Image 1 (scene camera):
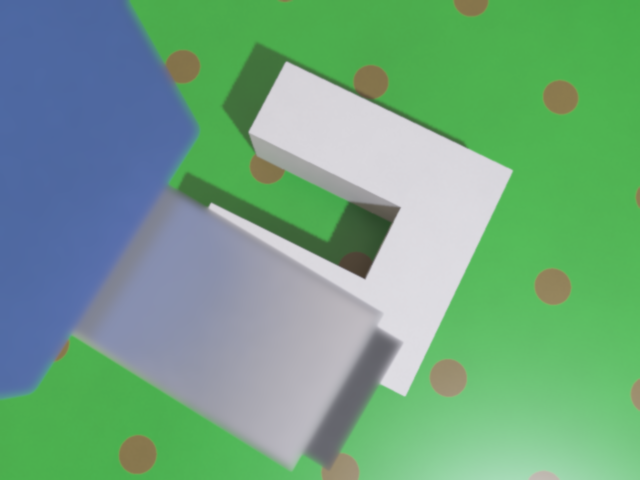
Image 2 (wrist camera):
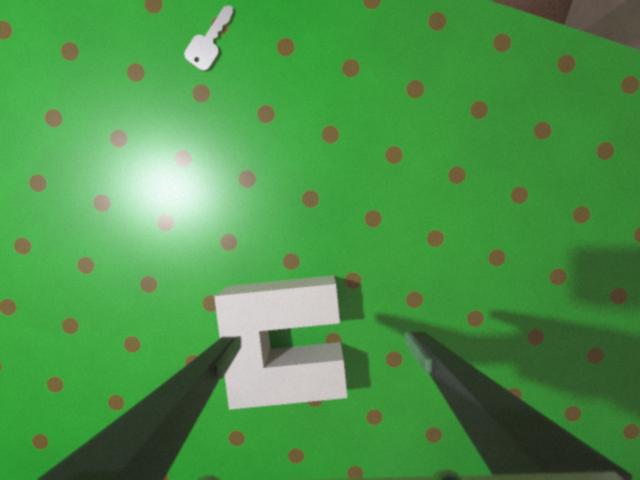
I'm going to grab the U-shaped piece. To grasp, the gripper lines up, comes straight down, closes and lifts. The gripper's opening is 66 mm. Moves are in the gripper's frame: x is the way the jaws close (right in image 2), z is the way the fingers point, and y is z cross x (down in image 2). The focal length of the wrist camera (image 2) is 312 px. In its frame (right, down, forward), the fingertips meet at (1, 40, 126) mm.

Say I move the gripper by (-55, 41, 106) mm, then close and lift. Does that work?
Yes

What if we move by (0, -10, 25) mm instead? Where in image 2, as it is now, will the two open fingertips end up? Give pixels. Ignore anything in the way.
(253, 300) and (390, 296)

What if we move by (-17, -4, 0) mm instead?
(198, 333) and (362, 329)

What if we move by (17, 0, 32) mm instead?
(290, 315) and (420, 312)

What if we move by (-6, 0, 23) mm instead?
(241, 322) and (380, 319)

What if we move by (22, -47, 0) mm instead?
(293, 223) and (461, 219)

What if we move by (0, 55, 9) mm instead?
(252, 453) and (400, 450)

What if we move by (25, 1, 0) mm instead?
(302, 341) and (466, 337)
